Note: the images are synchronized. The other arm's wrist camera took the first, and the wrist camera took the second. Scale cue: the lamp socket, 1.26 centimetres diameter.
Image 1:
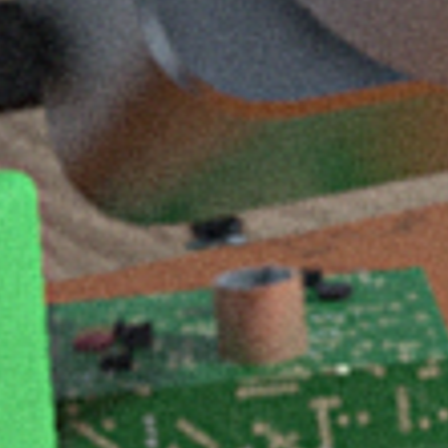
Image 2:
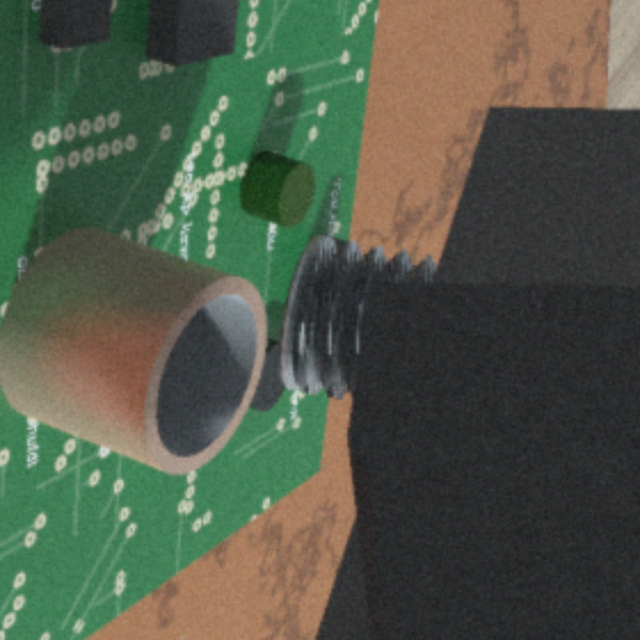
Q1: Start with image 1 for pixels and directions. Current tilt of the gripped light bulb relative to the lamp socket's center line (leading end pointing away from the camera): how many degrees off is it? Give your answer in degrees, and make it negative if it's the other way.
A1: -15.6

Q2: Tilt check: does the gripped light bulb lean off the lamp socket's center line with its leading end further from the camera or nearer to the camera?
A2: nearer

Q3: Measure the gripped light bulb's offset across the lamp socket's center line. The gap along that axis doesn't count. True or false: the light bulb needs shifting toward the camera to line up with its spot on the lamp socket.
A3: True
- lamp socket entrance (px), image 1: (254, 277)
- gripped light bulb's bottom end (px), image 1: (218, 246)
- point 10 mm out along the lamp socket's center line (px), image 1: (248, 220)
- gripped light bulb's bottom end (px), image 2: (301, 311)
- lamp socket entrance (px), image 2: (208, 376)
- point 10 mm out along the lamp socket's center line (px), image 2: (325, 419)
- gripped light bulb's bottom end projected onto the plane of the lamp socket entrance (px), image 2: (244, 292)
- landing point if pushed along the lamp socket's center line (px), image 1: (222, 275)
